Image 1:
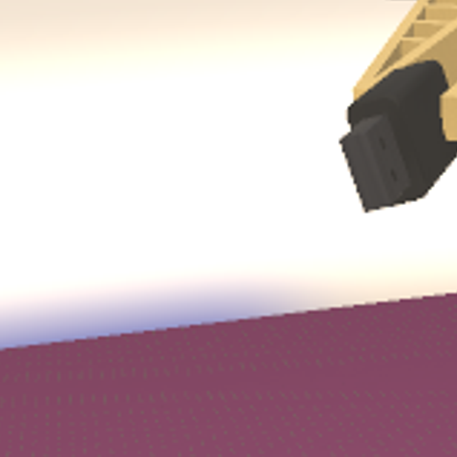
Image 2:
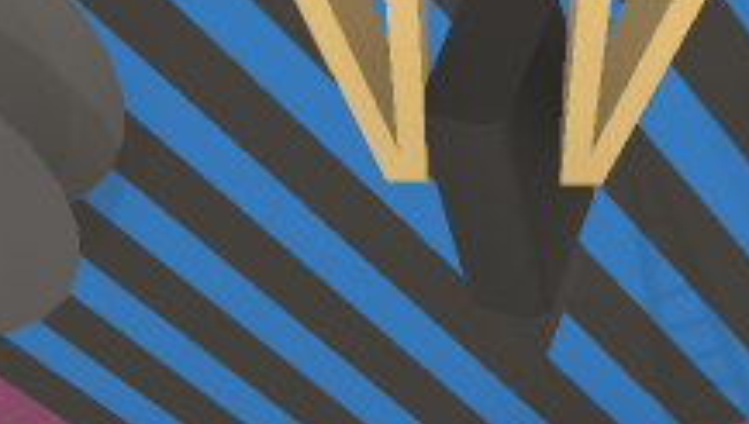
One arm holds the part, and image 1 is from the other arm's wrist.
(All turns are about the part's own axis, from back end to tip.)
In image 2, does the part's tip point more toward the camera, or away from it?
away
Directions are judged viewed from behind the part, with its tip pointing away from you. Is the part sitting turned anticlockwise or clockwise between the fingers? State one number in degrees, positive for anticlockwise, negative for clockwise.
-18
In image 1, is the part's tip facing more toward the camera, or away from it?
toward
